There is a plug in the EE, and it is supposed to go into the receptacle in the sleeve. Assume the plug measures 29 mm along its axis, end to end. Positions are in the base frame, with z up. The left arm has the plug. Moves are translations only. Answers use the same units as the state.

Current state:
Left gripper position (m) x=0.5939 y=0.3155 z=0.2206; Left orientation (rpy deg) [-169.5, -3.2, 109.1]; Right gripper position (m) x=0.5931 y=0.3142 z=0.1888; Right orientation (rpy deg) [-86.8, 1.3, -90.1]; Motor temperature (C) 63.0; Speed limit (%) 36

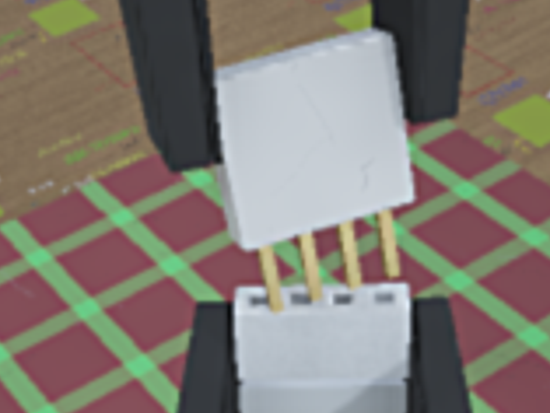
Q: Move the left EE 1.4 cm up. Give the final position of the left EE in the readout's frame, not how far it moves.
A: x=0.5939 y=0.3155 z=0.2346
